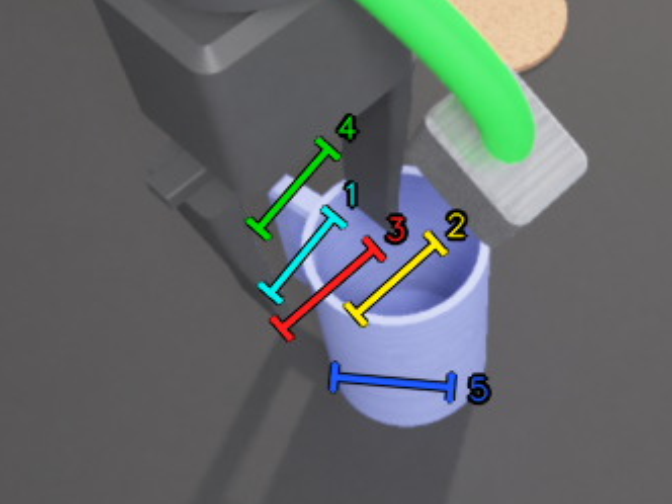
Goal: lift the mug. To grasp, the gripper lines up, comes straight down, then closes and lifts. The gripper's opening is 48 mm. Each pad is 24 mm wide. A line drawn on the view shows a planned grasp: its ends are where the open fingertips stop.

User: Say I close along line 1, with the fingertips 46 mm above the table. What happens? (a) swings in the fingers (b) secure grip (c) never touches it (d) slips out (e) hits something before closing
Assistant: b
